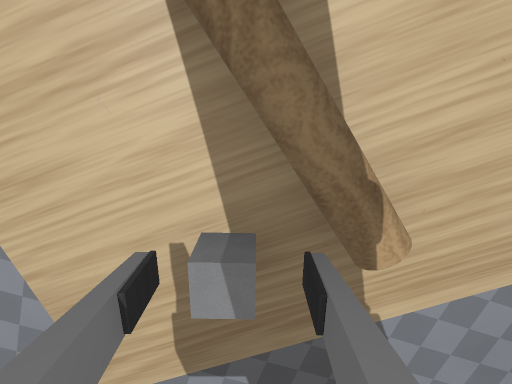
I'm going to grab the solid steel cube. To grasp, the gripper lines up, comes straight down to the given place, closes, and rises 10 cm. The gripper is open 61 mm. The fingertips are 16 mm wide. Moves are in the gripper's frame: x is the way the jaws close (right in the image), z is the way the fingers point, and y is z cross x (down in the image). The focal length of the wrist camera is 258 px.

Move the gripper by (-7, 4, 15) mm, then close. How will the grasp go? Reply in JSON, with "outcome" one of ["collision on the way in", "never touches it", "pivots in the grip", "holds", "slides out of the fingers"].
{"outcome": "holds"}
